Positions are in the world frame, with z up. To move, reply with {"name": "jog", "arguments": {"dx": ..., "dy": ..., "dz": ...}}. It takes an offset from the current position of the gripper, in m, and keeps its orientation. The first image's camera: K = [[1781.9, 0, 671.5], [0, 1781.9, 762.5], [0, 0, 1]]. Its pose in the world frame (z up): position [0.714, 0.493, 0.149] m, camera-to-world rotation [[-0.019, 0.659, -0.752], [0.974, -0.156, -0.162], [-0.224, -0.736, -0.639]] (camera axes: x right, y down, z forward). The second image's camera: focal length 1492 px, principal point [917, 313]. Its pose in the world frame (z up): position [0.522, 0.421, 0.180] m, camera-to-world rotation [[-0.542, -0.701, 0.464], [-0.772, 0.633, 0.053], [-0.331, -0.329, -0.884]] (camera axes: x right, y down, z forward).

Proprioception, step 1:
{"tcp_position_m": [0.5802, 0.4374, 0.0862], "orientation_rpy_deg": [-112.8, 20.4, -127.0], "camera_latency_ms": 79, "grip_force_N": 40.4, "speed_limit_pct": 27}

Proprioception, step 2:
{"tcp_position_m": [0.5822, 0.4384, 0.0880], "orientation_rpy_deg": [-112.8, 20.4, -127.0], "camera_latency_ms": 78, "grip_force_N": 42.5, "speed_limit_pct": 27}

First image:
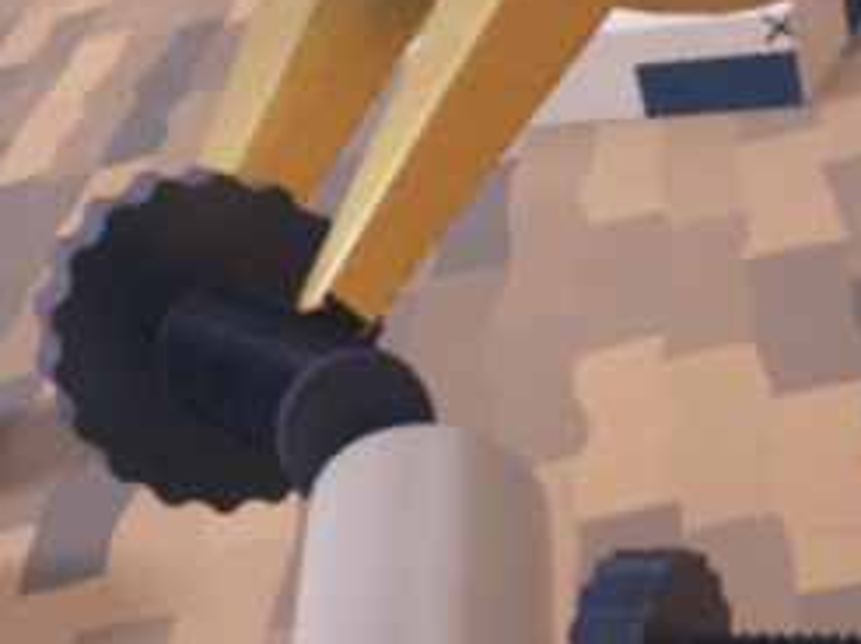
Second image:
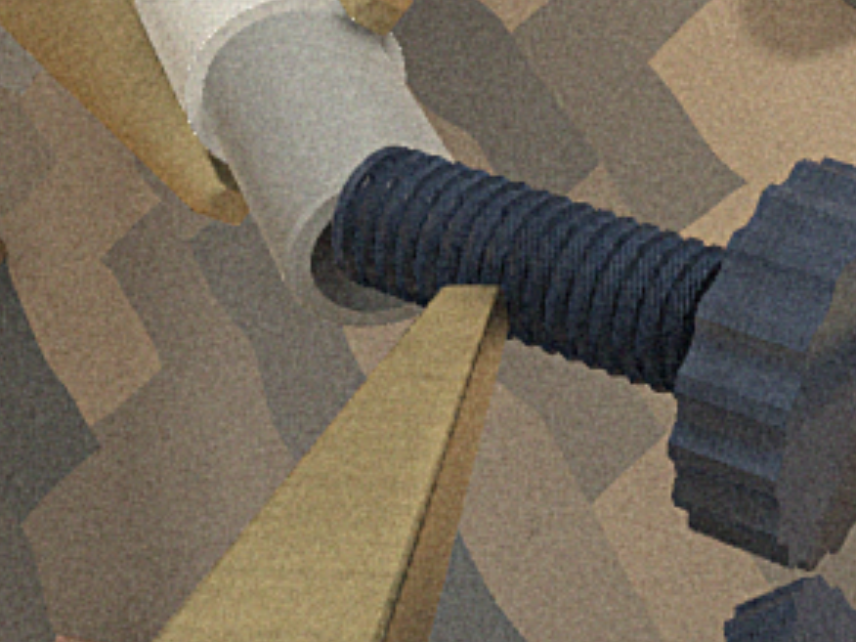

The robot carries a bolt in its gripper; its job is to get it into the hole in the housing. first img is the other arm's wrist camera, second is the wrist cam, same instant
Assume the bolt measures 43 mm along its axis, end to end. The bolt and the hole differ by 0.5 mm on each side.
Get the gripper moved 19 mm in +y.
{"name": "jog", "arguments": {"dx": 0.0000, "dy": 0.0190, "dz": 0.0000}}
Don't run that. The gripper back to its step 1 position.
{"name": "jog", "arguments": {"dx": -0.0020, "dy": -0.0010, "dz": -0.0018}}
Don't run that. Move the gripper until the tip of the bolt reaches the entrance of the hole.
{"name": "jog", "arguments": {"dx": 0.0022, "dy": 0.0034, "dz": -0.0064}}
